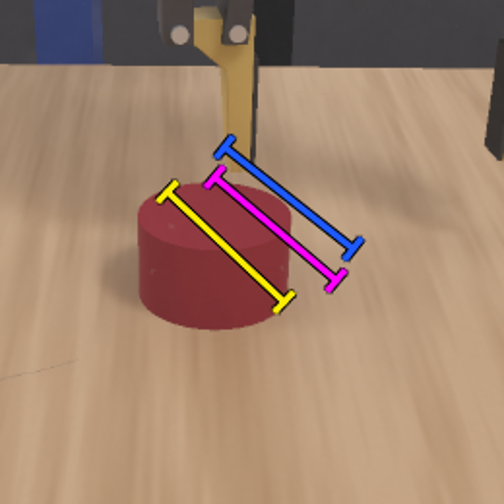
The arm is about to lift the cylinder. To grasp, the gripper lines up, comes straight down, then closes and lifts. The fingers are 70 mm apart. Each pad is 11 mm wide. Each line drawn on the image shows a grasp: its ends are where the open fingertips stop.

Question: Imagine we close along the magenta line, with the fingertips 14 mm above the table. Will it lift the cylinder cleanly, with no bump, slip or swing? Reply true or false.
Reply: false
